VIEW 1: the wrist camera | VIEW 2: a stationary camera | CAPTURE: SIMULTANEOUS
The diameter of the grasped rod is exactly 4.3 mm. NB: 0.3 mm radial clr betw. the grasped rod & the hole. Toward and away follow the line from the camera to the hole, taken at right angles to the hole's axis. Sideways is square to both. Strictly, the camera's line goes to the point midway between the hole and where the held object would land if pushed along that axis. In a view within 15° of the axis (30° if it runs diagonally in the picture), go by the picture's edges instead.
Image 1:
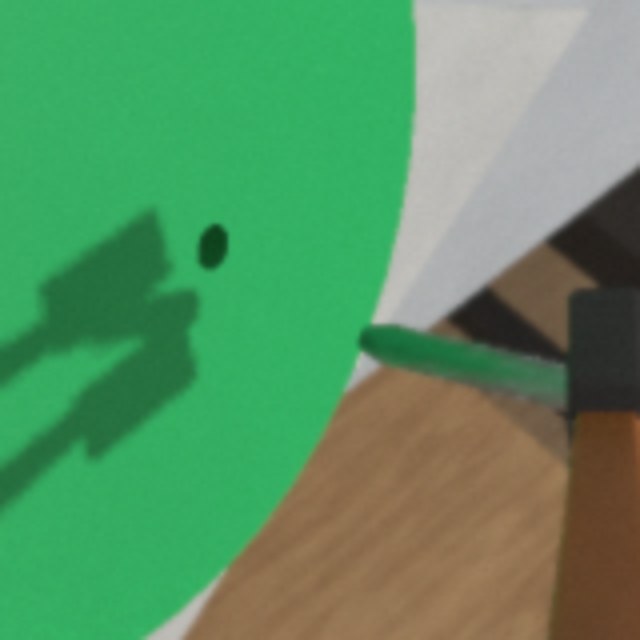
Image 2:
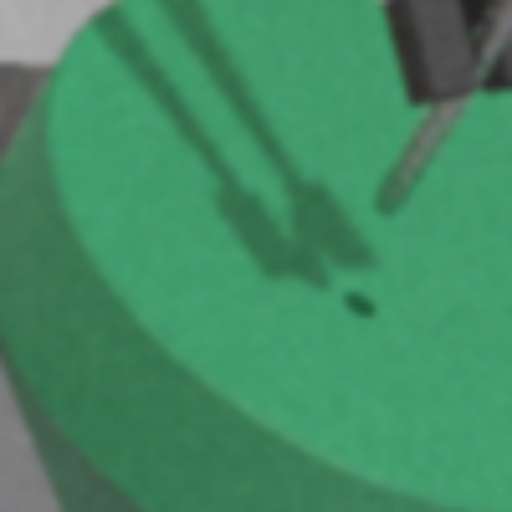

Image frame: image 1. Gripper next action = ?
Shift the grasped rod 0.5 cm up in the image and 0.4 cm closer to the camera. Then guide it straight in.
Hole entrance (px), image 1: [213, 247]
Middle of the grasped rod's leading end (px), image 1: [366, 338]
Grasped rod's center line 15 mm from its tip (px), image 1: [493, 370]
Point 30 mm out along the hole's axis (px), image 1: [452, 306]
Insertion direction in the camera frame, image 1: [-0.85, -0.20, 0.49]
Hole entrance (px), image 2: [360, 304]
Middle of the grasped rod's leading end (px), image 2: [383, 209]
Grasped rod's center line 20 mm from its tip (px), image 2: [449, 104]
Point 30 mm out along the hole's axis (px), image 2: [456, 148]
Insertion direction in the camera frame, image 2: [-0.39, 0.71, 0.58]
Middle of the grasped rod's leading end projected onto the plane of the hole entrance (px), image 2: [323, 306]
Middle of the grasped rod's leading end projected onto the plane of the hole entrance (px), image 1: [221, 300]
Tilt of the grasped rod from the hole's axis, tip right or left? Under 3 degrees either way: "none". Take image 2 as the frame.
none
